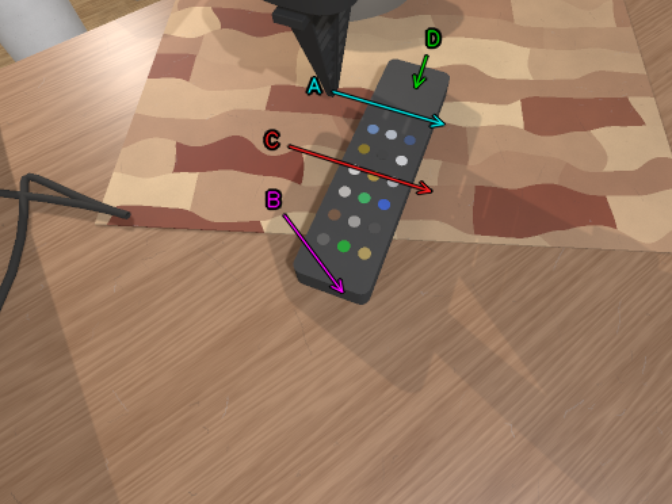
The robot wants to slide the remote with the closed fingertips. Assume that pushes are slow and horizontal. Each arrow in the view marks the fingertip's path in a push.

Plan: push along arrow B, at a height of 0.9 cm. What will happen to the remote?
It slides, and turns counterclockwise by about 15° (seen from above).
